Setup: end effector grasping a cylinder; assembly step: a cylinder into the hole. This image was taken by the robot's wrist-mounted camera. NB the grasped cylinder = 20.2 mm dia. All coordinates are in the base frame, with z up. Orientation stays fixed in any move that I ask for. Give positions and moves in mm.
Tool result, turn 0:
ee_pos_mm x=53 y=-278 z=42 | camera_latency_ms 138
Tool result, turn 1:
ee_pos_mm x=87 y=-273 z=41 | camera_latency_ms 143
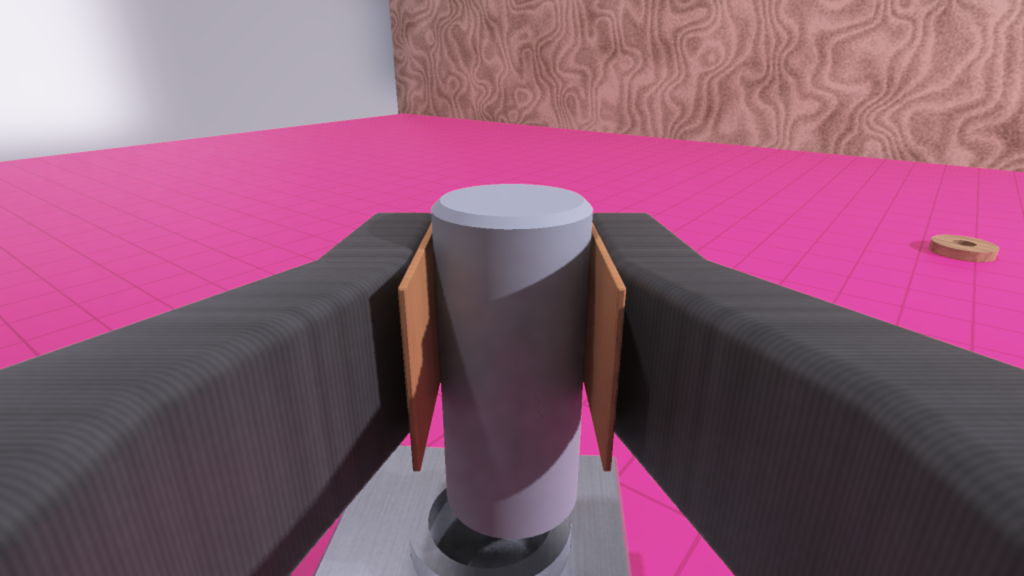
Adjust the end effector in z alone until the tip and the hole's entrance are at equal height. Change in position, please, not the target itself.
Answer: x=0 y=0 z=-7
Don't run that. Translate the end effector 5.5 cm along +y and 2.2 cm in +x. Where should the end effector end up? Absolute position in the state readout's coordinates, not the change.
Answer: x=109 y=-218 z=41
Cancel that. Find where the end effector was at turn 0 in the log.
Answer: x=53 y=-278 z=42
